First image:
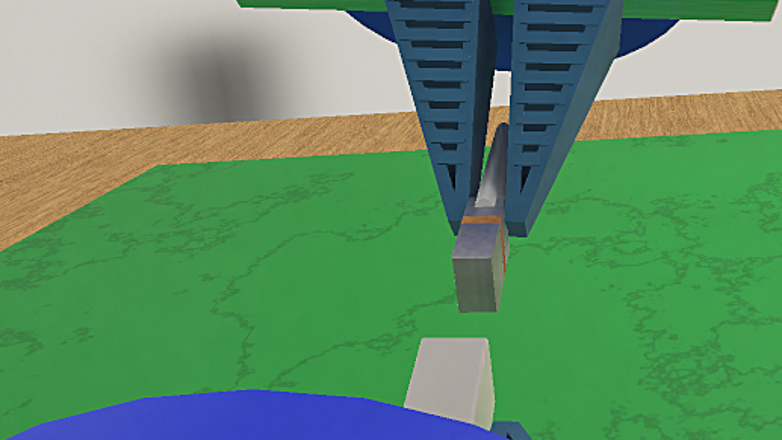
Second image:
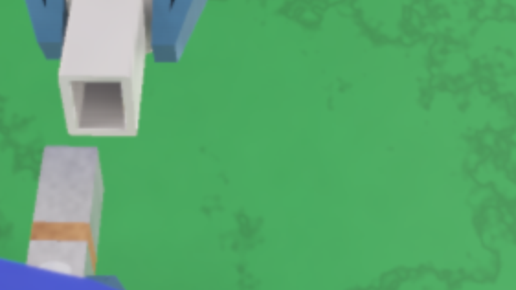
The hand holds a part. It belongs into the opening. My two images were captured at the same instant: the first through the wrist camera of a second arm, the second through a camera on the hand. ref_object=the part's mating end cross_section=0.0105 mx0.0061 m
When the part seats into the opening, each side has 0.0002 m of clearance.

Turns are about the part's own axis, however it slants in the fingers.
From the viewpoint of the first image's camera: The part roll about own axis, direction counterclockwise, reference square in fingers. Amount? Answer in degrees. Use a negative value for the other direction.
3
